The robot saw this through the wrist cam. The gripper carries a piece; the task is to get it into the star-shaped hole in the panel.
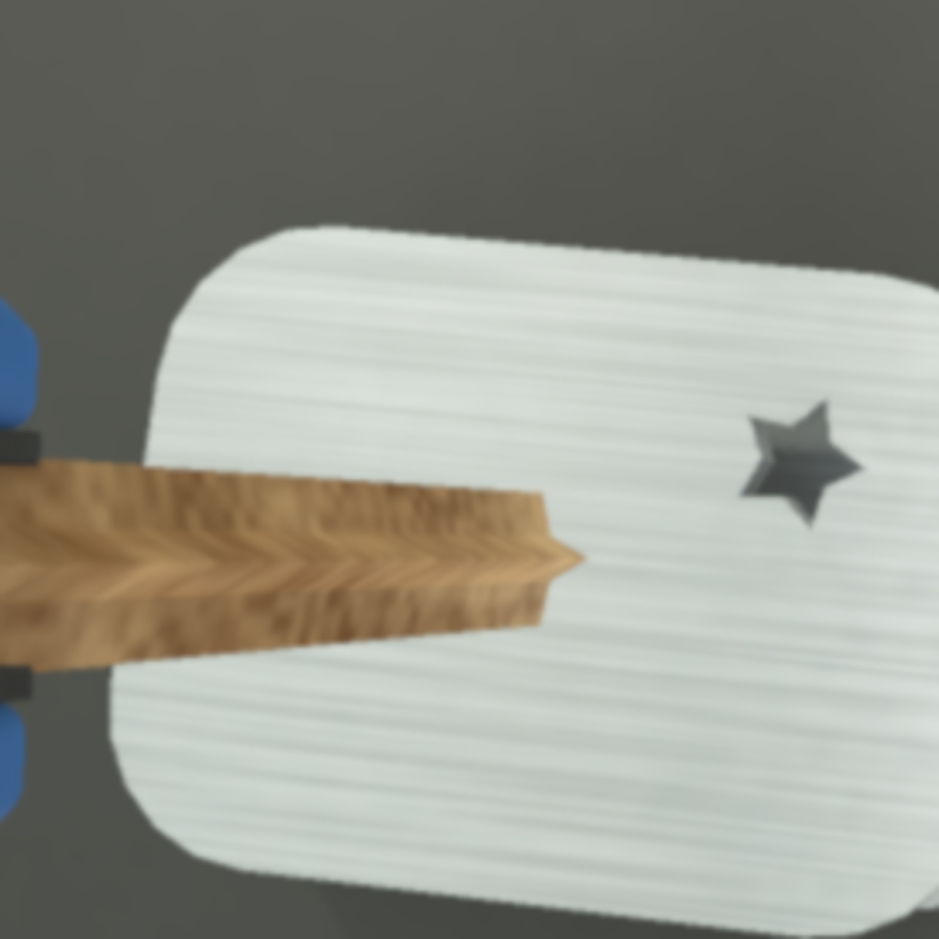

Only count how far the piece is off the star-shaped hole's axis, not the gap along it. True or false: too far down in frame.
True
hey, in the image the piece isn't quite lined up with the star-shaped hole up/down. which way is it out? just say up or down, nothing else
down
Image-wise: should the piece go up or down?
Up
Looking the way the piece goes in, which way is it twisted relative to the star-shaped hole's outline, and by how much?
Counterclockwise, 6°
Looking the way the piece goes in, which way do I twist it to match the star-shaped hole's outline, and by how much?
Clockwise, 6°
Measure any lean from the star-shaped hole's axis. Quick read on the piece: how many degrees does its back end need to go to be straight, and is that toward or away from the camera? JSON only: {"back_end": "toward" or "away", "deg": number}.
{"back_end": "away", "deg": 3}
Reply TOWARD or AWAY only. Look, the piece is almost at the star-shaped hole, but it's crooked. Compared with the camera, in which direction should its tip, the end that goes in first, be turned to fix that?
TOWARD
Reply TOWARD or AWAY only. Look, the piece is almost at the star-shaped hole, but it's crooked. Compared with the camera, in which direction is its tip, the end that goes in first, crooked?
AWAY
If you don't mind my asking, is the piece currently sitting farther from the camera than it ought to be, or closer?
farther
